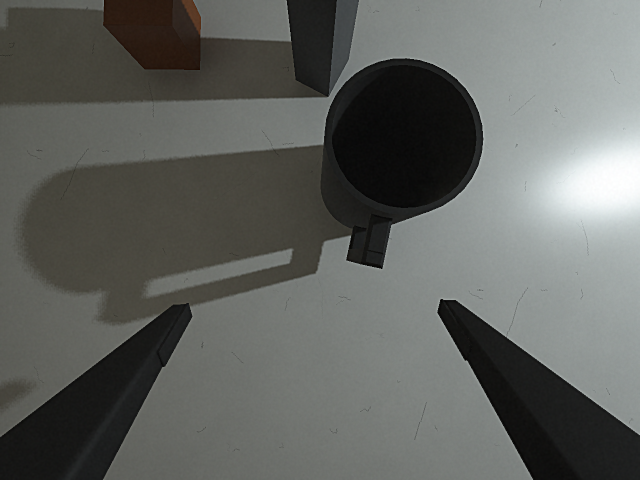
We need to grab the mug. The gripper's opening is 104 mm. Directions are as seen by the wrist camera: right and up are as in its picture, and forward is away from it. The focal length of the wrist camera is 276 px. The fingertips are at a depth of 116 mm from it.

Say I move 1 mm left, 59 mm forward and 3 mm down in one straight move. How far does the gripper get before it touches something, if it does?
All the way

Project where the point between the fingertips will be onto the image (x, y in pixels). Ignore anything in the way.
(315, 288)
